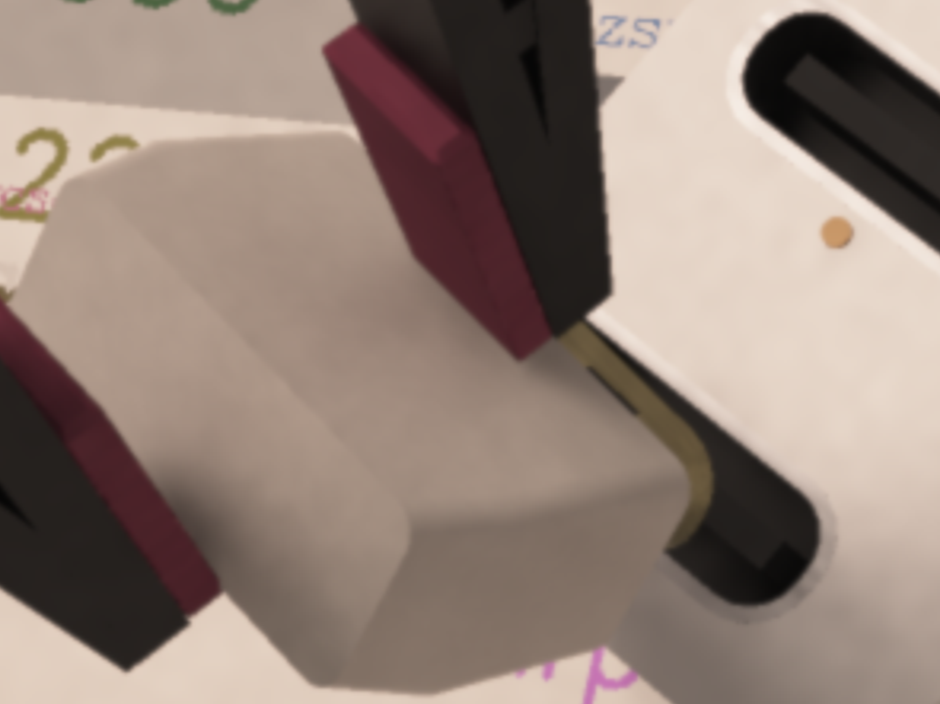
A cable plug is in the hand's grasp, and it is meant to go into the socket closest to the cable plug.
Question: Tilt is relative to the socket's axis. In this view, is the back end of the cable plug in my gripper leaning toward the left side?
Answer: Yes
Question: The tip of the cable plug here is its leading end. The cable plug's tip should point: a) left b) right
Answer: a
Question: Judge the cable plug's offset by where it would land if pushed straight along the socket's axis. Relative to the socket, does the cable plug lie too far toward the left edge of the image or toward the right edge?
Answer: It lies too far toward the right edge.
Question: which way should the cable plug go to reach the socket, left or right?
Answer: left
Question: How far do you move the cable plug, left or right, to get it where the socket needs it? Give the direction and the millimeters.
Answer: 1.2 mm left
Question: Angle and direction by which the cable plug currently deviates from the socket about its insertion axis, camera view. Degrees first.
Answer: 5° clockwise
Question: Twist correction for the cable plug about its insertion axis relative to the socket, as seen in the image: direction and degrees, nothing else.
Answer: counterclockwise 5°
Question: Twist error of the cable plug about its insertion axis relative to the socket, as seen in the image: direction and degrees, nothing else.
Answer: clockwise 5°
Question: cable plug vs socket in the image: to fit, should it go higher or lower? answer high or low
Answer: high
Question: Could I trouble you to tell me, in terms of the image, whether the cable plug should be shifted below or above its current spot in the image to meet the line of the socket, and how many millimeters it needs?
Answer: Above, 0.9 mm
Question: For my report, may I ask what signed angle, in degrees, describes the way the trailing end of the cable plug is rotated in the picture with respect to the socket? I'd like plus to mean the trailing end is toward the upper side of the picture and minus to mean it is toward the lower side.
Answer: -22°
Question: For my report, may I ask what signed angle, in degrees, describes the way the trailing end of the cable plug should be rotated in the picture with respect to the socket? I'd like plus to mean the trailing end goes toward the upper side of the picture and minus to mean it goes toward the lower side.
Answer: +22°
